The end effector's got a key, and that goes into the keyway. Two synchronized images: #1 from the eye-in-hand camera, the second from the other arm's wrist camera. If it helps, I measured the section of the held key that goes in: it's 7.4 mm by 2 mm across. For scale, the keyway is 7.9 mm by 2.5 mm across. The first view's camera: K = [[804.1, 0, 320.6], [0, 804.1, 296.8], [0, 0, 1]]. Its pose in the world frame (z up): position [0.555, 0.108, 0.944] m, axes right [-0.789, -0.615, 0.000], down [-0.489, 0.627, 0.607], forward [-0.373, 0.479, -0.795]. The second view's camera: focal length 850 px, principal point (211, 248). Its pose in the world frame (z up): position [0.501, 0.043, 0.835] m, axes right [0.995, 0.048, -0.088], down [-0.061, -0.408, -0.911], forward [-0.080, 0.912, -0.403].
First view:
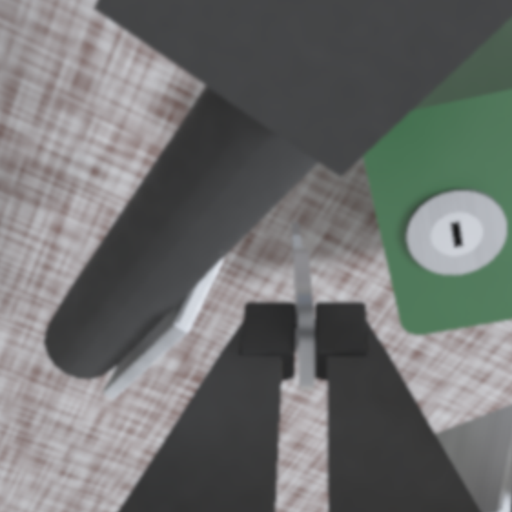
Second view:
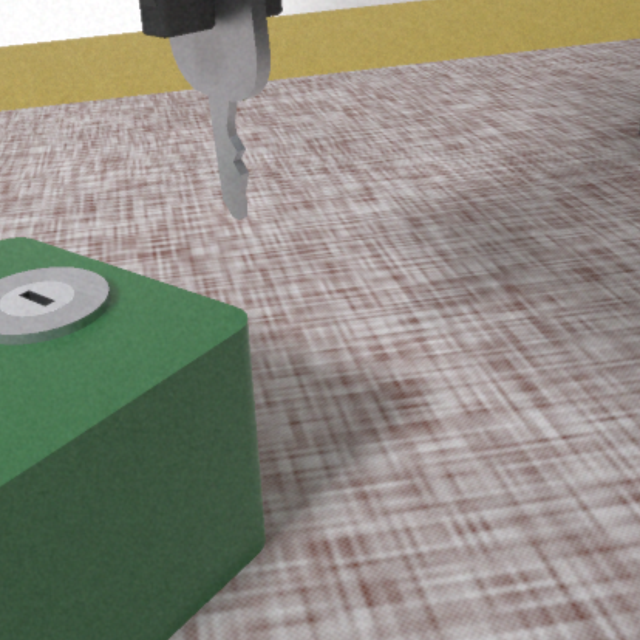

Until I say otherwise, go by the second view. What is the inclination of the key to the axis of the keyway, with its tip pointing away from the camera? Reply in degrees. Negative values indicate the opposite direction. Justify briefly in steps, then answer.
If it were straight, the key would be seen about 68° from end-on
It's seen about 65° from end-on
Its back end leans 68 - 65 = 3° nearer to the camera, so its tip points further from the camera
Answer: 3
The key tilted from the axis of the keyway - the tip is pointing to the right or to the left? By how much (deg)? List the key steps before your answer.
Tip at (240, 216)
30 mm back along its center line: (219, 66)
If it were straight, that would be at (227, 63)
The difference has a component of 9.4 px to the left
At about 5.51 px/mm, that's 9.4 / 5.51 = 1.7 mm
Its back end leans asin(1.7 / 30) = 3° that way, so its tip points to the right
Answer: Right, 3°
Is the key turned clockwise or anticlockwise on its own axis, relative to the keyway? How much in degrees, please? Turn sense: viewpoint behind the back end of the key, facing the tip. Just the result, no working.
Clockwise, 13°
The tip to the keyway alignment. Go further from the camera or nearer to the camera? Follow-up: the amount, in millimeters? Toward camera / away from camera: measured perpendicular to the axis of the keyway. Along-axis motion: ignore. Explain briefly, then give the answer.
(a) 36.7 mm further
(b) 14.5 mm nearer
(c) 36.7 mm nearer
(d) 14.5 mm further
The second view: tip at (240, 216), keyway at (36, 298)
The first view: tip at (295, 226), keyway at (456, 234)
Let g be the gap along the axis, d the offset away from the second view's camera, and s the offset to the right in the second view
s ≈ 39.4 mm
In the second view it looks 7.9 mm out along the axis: 0.9 g + 0.42 d - 0.06 s = 7.9
In the first view it looks -38.3 mm across the axis (right is positive): -0.71 d - 0.71 s = -38.3
Solving: g = 4.6 mm, d = 14.5 mm
Answer: b
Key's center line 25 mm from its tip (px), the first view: (300, 283)
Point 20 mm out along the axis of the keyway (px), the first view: (468, 279)
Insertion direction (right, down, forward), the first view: [0.00, -0.61, 0.79]
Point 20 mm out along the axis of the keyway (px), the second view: (16, 192)
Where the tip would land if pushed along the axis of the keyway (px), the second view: (241, 237)
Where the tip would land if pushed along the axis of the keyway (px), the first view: (295, 216)
